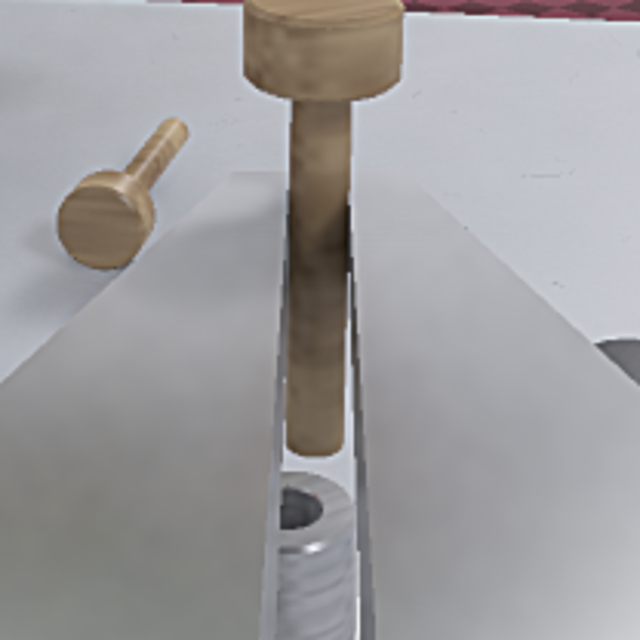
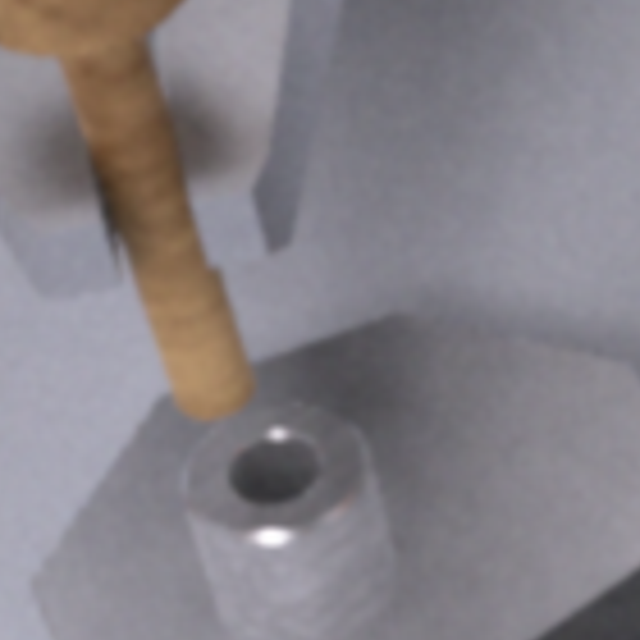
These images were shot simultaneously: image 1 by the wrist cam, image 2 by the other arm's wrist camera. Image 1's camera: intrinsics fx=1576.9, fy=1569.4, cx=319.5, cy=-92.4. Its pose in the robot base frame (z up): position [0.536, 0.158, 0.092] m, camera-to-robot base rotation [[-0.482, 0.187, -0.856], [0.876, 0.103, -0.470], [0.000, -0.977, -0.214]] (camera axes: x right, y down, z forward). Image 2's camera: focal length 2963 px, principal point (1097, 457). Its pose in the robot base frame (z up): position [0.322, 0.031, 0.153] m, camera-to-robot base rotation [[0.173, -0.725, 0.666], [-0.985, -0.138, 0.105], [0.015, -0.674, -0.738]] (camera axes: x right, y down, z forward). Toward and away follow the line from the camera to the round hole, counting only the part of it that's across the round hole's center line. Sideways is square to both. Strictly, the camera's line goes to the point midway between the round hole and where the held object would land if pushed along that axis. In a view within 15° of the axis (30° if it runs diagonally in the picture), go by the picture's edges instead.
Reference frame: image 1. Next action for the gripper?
Shift the held pin 2.2 mm left and 1.1 mm away from the camera. Then slide it straight in.
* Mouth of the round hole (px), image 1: (287, 507)
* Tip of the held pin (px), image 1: (314, 441)
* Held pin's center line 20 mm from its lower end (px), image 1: (319, 211)
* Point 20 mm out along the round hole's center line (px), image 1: (286, 283)
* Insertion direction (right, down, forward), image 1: [0.00, 0.98, 0.21]
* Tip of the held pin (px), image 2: (215, 390)
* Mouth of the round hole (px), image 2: (275, 468)
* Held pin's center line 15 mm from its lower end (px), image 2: (155, 209)
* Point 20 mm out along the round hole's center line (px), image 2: (208, 233)
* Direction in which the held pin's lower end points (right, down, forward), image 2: [0.00, 0.67, 0.74]
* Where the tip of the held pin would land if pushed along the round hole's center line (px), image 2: (236, 464)
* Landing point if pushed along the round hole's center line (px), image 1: (314, 515)
